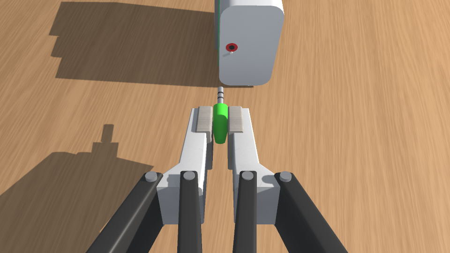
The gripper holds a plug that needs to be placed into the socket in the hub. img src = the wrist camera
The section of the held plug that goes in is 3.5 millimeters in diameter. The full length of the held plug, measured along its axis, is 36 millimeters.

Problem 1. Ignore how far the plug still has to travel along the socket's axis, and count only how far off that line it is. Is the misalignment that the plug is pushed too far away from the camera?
No
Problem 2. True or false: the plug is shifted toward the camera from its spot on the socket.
True
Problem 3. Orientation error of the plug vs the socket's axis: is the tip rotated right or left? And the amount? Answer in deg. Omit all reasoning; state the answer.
right, 1°
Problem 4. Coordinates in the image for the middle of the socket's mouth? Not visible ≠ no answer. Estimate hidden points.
[231, 47]
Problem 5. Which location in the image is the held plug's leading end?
[220, 87]
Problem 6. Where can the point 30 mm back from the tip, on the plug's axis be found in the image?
[220, 131]
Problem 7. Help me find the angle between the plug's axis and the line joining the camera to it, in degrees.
53°
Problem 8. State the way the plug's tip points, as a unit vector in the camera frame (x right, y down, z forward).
[0.00, -0.86, 0.50]
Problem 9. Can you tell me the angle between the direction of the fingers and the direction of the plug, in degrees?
24°
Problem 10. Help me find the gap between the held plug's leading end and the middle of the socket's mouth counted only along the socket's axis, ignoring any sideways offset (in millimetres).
36.6 mm
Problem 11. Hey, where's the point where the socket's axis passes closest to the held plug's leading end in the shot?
[233, 90]
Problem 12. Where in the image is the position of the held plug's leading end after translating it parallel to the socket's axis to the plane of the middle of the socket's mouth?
[219, 43]
